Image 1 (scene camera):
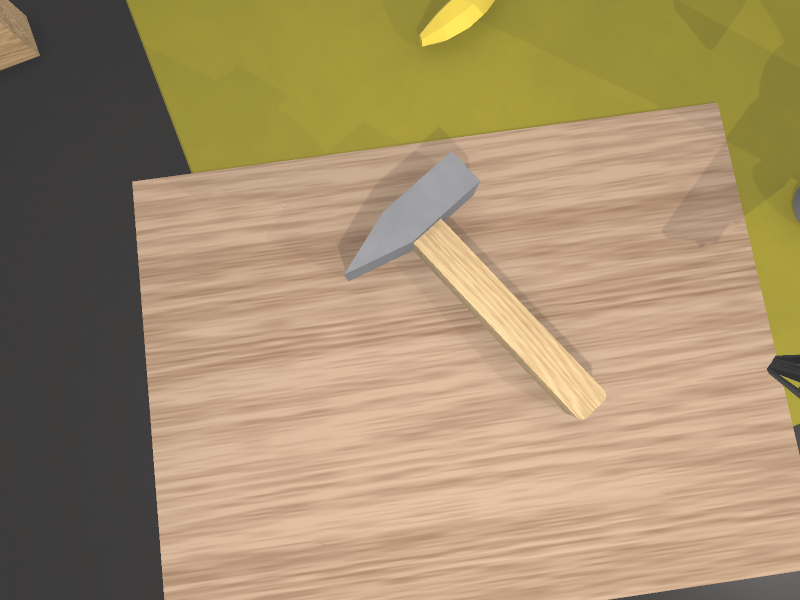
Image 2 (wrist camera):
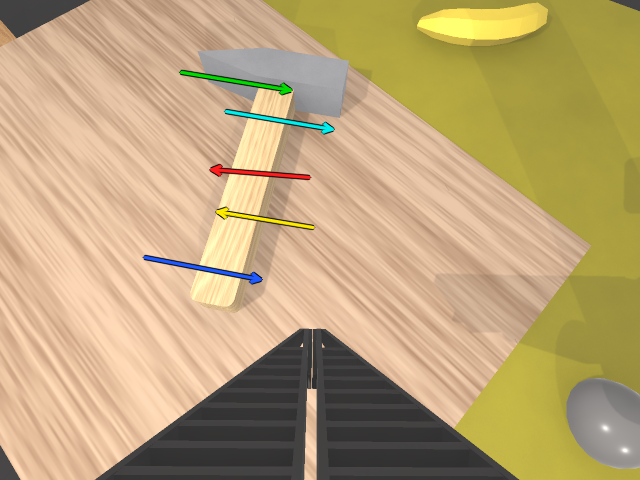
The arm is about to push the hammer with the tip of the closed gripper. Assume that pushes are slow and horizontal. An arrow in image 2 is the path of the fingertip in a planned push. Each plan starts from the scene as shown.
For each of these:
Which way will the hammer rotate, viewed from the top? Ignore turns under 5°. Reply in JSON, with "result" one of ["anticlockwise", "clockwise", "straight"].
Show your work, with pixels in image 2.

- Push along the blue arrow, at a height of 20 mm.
Center of mass: (284, 89)
Path: (145, 257) to (260, 279)
Looking along the push, its line passes 164 mm right of the center of mass.
Pushing on the right turns it counterclockwise.
Answer: {"result": "anticlockwise"}

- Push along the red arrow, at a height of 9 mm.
Center of mass: (284, 89)
Path: (308, 177) to (212, 169)
Looking along the push, its line passes 79 mm left of the center of mass.
Pushing on the left turns it clockwise.
Answer: {"result": "clockwise"}
